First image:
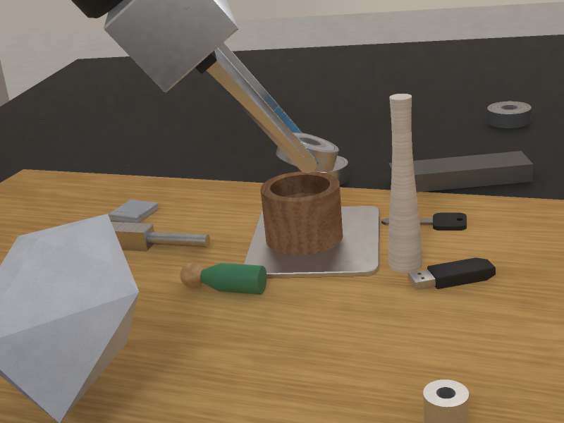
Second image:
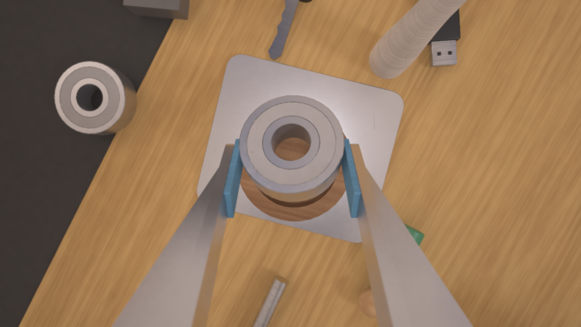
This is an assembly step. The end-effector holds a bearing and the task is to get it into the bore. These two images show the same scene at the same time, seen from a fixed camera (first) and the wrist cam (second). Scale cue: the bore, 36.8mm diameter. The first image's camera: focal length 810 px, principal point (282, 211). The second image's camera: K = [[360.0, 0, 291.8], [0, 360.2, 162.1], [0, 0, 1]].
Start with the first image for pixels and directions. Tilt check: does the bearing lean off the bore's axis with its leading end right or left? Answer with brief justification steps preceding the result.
Leading end at (304, 160)
10 mm back along its center line: (309, 145)
If it were straight, that would be at (303, 145)
The difference has a component of 5.8 px right
At about 1.67 px/mm, that's 5.8 / 1.67 = 3.5 mm
Its back end leans asin(3.5 / 10) = 20° that way, so its leading end points left
Answer: left
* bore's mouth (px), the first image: (300, 185)
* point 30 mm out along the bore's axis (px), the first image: (296, 139)
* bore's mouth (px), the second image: (294, 163)
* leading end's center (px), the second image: (293, 154)
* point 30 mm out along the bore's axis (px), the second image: (291, 167)
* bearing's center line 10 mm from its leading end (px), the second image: (291, 144)
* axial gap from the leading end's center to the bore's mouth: 15.8 mm
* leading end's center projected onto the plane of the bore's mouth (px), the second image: (294, 154)
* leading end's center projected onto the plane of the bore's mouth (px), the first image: (306, 185)
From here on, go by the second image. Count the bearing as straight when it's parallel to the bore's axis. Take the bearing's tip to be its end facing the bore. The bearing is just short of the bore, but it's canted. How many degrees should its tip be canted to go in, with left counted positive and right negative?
+2°
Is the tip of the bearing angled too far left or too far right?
Too far right
